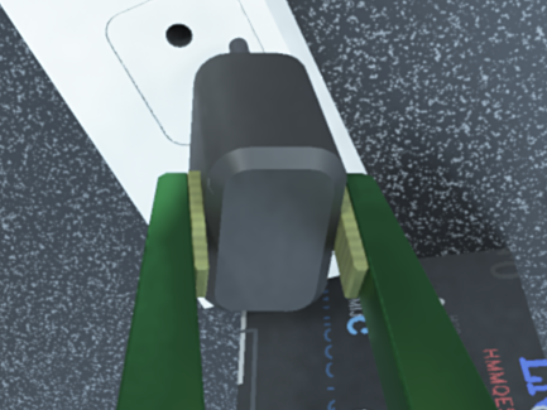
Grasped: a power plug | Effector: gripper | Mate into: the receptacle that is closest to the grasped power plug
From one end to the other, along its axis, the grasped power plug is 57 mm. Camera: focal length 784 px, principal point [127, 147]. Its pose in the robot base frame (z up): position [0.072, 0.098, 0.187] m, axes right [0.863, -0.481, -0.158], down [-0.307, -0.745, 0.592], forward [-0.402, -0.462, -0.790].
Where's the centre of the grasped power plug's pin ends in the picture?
[234, 81]
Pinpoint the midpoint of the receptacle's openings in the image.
[196, 67]
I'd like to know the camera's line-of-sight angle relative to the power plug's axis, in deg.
30
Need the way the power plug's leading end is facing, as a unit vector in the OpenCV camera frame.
[0.00, -0.56, 0.83]
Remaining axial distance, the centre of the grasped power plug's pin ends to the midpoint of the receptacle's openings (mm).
6.3 mm
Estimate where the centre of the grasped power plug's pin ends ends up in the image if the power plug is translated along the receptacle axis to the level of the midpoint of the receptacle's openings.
[236, 68]
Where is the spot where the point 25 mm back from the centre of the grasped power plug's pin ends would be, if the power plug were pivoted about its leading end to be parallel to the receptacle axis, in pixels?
[228, 145]
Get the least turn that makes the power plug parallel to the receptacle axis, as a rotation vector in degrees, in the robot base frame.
[-2, -9, 0]
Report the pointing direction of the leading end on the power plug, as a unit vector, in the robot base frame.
[-0.16, 0.03, -0.99]
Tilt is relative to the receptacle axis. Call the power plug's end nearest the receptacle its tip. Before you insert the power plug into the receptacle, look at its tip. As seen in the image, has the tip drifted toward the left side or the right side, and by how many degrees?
The left side, 9 degrees
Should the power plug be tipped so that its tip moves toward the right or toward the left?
Its tip should move toward the right.
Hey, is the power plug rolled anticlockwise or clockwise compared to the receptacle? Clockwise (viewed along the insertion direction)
Clockwise
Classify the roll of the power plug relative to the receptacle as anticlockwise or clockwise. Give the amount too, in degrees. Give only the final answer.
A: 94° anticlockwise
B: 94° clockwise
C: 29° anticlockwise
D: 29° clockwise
D
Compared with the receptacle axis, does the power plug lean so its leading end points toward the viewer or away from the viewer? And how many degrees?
3° away
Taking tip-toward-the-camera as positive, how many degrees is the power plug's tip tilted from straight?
-3 degrees
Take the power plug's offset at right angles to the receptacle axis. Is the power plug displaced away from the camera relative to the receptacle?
No
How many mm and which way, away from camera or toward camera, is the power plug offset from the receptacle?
1.2 mm toward the camera.
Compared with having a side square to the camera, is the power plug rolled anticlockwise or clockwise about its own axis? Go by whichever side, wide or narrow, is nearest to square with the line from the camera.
Clockwise
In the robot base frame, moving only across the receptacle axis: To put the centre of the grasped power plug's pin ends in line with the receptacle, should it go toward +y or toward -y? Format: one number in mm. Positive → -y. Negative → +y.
-3.9
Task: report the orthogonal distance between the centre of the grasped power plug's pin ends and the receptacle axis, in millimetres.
9.4
